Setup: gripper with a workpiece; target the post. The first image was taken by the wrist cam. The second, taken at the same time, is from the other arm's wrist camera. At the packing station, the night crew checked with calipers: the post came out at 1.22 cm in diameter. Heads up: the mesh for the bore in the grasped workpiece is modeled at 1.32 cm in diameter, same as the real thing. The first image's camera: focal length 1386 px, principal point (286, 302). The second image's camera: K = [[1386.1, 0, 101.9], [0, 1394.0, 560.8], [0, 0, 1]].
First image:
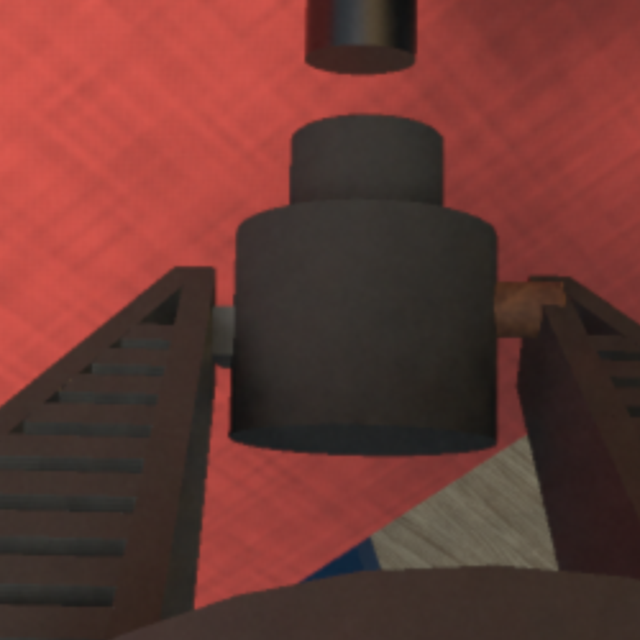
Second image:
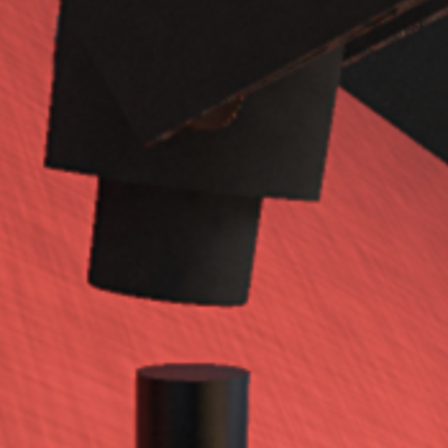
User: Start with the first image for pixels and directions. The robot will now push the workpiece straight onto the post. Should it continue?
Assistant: Not yet. Swing the workpiece's tail end 6.8° away from the camera, pivoting on its leading end. Shift the workpiece 1 mm left and 3 mm toward the camera. Then push it straight on.

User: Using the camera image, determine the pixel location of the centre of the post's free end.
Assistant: (360, 60)

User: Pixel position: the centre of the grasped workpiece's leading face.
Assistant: (367, 139)

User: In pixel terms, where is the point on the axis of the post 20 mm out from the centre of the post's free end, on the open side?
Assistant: (356, 242)

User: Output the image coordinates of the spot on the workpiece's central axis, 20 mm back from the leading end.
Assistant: (364, 317)

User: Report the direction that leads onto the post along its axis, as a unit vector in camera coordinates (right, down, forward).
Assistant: [0.02, -0.99, 0.10]

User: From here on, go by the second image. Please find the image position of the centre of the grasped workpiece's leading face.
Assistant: (167, 293)

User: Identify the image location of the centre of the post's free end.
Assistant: (192, 371)

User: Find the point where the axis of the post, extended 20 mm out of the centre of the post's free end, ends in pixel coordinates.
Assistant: (196, 174)

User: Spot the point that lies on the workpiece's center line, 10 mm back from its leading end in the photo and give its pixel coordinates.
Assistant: (179, 194)

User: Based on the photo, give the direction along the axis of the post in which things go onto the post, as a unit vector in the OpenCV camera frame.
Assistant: [0.00, 0.96, 0.28]

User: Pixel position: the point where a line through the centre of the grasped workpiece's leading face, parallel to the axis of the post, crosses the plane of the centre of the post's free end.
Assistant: (166, 372)

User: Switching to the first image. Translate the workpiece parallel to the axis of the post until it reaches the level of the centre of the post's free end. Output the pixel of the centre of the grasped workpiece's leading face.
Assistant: (368, 67)
